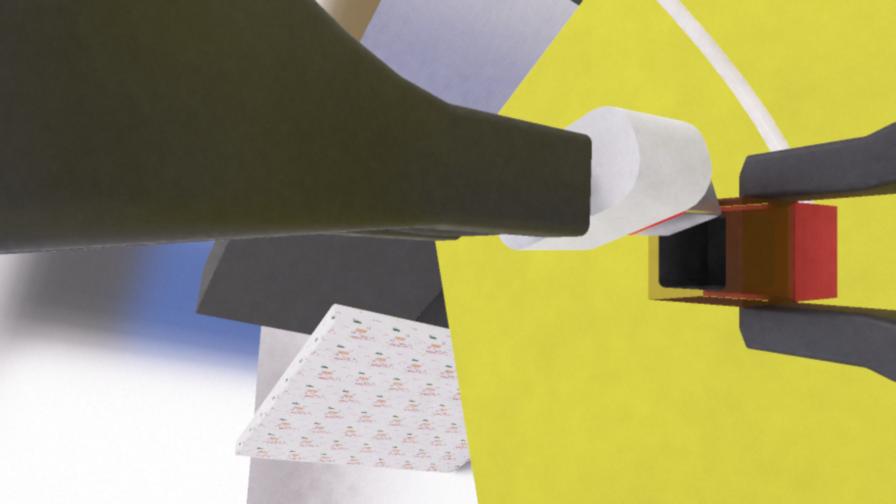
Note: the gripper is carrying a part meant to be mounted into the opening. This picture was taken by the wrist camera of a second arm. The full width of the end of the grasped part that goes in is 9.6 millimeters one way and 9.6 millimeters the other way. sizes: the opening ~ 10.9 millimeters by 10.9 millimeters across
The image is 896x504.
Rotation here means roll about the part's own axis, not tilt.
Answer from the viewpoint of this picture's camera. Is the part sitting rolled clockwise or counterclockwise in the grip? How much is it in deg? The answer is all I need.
counterclockwise, 17°
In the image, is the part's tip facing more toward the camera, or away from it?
away
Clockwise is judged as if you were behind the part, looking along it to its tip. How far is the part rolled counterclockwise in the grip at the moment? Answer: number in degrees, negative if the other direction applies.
17
